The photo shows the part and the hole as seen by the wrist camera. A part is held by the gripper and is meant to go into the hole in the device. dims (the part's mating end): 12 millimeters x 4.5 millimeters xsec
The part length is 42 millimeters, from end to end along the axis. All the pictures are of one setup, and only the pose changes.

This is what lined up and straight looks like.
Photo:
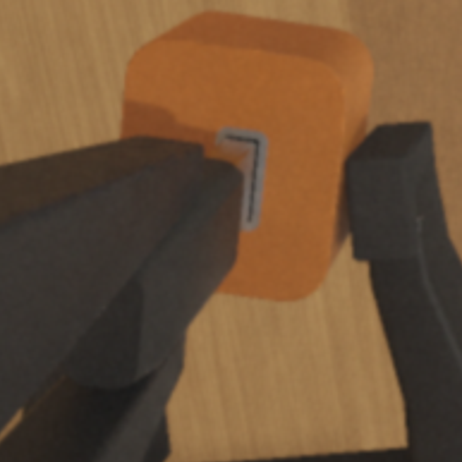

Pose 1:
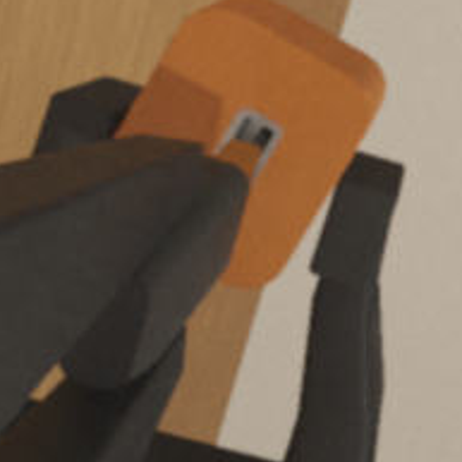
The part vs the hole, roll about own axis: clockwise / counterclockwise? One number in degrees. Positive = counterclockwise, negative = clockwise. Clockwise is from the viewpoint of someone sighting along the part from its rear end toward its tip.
+14
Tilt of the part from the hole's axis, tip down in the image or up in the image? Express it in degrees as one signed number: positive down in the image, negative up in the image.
-4
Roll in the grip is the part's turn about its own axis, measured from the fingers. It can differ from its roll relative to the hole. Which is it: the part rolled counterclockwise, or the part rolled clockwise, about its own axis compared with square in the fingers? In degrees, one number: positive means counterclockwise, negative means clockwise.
-9
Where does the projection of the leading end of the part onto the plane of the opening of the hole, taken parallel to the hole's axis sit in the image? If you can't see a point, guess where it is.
(249, 165)
